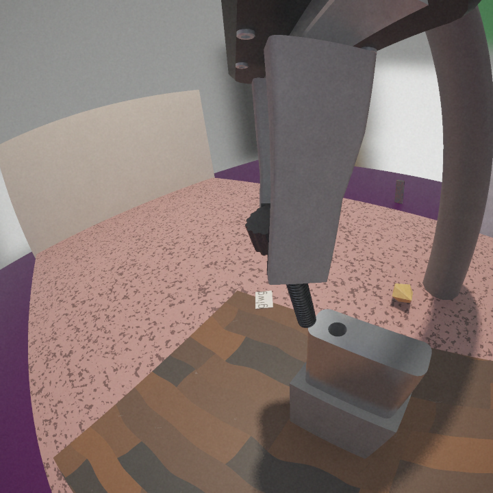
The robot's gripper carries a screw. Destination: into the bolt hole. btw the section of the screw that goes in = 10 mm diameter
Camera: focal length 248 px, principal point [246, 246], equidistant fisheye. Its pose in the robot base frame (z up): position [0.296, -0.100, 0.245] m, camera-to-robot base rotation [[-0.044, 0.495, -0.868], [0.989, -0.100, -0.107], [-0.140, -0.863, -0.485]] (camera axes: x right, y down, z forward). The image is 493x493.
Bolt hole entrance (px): [337, 329]
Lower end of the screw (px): [307, 320]
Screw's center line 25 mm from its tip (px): [298, 288]
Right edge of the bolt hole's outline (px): [346, 329]
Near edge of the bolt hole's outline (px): [337, 336]
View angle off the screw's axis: 37°
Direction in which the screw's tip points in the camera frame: [0.33, 0.78, 0.53]
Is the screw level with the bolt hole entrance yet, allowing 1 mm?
No
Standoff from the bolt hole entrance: 10.8 mm
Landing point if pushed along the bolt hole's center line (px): [306, 333]
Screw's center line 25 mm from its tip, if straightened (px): [307, 283]
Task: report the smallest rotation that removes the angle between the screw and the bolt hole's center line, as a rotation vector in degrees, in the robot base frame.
[-11, -5, 0]
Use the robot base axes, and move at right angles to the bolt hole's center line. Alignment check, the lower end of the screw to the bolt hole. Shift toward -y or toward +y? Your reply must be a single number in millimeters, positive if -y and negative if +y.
-17.6
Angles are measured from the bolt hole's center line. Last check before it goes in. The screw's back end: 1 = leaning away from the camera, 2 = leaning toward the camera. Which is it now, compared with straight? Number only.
2
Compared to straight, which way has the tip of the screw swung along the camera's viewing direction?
Away from the camera
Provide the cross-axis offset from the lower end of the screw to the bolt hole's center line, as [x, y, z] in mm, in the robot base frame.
[-0.5, 17.6, 0.0]
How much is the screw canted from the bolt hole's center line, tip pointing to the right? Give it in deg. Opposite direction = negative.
9
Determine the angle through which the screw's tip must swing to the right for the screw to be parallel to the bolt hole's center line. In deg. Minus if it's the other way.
-9
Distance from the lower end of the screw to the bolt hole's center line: 17.6 mm
